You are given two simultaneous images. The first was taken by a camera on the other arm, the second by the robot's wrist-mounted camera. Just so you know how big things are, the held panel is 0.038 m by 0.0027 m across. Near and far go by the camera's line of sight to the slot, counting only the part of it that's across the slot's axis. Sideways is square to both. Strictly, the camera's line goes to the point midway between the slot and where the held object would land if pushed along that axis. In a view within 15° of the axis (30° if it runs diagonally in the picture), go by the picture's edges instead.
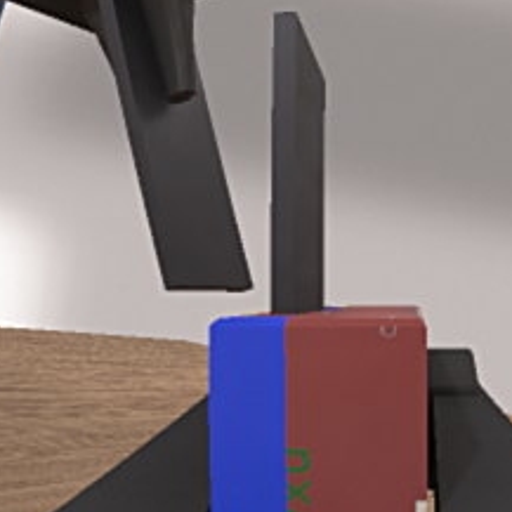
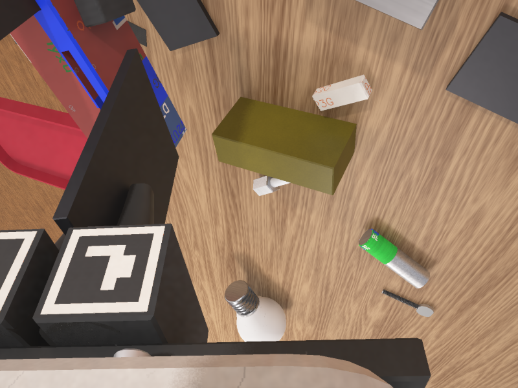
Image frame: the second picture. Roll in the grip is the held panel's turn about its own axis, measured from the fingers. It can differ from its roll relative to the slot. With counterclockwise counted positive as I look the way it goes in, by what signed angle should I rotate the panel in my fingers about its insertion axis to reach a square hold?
-5°
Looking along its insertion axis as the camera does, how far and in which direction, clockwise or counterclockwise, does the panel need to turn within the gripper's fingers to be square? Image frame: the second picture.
It needs to turn 5° clockwise in the fingers.
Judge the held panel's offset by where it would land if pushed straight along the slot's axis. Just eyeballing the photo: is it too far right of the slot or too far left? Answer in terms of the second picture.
It's too far right.
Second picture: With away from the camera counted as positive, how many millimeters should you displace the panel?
18 mm
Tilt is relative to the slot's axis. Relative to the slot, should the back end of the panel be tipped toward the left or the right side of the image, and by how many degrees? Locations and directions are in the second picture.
Toward the left side, 10 degrees
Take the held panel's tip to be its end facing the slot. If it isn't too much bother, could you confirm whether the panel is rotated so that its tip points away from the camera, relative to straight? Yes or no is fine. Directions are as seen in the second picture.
Yes
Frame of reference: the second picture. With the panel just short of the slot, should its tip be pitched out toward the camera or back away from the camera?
Out toward the camera
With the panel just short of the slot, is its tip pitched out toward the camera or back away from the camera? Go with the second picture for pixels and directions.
Back away from the camera
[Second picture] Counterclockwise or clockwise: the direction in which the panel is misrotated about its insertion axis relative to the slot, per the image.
clockwise
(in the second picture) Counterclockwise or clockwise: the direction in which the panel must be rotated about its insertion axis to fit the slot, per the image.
counterclockwise
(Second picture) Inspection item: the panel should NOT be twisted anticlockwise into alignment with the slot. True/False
False
